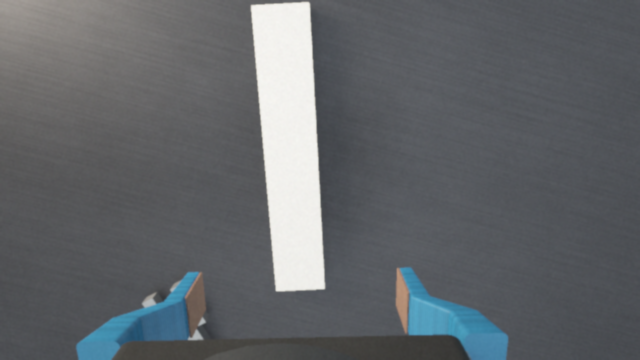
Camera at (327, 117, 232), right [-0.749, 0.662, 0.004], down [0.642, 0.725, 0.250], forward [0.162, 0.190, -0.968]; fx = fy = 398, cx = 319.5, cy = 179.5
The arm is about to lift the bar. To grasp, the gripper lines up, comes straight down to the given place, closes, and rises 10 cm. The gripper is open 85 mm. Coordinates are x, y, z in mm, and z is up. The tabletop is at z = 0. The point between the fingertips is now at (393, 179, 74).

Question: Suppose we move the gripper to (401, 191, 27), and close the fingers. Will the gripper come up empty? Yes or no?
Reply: Yes
